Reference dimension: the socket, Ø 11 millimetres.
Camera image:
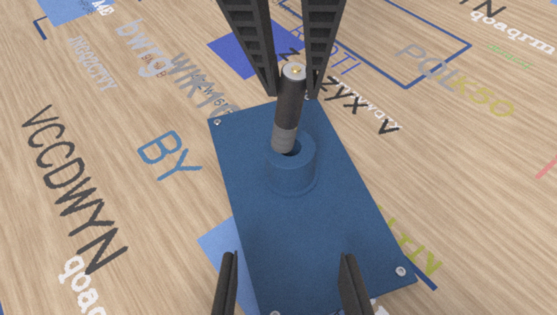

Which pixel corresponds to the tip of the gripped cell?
[282, 144]
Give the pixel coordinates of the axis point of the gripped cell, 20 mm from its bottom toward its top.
[287, 115]
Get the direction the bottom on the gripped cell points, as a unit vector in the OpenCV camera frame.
[-0.10, 0.57, 0.81]
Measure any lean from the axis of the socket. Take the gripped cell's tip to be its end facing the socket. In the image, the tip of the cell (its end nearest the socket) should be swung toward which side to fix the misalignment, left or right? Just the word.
right
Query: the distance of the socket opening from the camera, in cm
16.9 cm
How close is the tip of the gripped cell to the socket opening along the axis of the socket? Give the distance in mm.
2.4 mm
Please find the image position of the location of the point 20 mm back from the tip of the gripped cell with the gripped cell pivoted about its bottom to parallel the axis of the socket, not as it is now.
[279, 114]
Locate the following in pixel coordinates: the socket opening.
[289, 147]
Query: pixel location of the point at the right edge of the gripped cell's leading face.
[292, 144]
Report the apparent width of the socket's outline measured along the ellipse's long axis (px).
24 px
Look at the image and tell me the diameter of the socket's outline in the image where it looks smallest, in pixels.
18 px
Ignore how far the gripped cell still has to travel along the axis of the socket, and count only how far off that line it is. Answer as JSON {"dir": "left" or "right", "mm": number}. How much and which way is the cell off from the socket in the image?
{"dir": "left", "mm": 3.5}
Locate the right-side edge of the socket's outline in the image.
[301, 146]
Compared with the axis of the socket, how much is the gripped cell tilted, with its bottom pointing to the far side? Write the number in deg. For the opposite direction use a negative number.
2
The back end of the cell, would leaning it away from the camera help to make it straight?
Yes
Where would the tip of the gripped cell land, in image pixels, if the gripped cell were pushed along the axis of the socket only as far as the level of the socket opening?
[282, 147]
